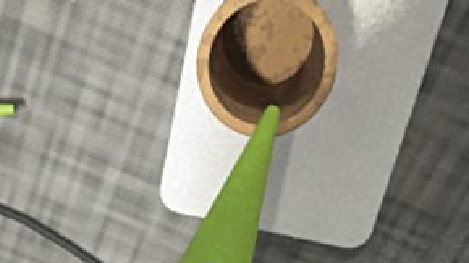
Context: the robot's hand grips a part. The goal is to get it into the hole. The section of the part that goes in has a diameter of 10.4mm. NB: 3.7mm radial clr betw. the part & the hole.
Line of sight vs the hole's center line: 6.6°

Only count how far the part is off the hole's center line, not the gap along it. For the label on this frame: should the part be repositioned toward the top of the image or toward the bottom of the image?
Top

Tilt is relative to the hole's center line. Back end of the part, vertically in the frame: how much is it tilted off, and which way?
22.5°, down

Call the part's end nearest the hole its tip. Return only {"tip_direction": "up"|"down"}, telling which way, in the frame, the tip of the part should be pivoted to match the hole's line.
{"tip_direction": "down"}
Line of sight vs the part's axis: 33.4°

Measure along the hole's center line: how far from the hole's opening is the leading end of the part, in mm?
Hard to tell when looking along the axis: roughly 7 to 22 mm. A side view would help.

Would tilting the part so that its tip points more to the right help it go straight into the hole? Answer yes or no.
no
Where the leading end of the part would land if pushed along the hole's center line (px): (272, 101)
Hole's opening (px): (266, 64)
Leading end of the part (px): (272, 112)
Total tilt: 24.9°
